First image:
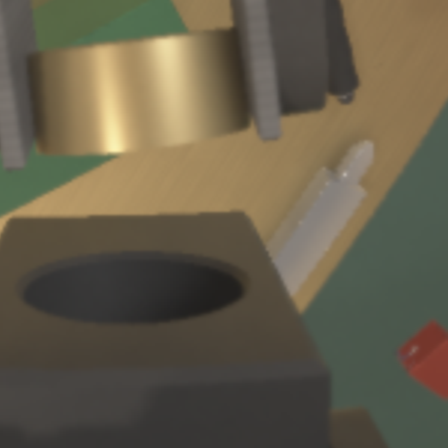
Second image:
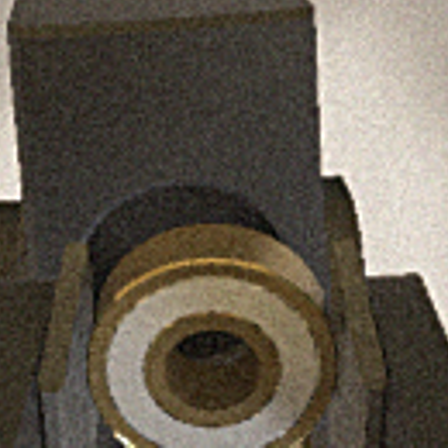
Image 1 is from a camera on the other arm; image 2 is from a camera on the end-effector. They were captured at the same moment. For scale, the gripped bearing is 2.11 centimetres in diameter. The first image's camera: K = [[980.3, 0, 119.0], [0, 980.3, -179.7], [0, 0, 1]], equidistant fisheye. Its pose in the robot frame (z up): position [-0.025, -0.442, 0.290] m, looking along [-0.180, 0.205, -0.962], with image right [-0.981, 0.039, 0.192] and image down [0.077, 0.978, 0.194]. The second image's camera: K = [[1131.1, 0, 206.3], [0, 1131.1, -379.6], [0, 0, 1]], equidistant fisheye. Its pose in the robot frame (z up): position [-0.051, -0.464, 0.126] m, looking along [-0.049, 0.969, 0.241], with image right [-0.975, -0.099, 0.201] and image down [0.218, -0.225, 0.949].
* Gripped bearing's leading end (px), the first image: (144, 139)
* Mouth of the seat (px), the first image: (133, 283)
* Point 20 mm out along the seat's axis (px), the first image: (128, 86)
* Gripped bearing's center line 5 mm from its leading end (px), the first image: (138, 89)
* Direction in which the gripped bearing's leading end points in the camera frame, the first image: [0.12, 0.96, -0.24]
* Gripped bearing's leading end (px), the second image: (211, 327)
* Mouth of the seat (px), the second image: (183, 279)
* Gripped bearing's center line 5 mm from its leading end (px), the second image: (211, 348)
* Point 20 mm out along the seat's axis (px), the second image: (203, 373)
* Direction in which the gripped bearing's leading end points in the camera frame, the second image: [0.00, 0.22, 0.98]
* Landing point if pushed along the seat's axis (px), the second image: (196, 263)
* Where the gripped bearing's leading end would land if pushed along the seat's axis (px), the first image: (147, 278)
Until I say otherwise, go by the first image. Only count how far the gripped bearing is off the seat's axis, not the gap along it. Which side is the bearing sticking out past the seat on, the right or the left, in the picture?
right
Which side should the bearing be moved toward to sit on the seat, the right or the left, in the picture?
left
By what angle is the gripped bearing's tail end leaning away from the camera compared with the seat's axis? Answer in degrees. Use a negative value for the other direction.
5
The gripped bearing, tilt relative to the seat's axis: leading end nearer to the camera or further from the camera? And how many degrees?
Nearer, 5 degrees
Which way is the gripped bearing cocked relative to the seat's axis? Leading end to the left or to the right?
Right
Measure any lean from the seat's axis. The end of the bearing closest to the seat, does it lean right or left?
It leans right.
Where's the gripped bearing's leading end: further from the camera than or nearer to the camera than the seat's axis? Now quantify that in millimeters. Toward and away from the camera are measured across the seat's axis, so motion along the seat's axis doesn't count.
Further, 1.7 mm
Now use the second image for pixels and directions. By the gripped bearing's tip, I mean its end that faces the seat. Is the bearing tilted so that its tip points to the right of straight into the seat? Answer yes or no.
yes
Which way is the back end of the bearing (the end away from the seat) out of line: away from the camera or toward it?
Toward it
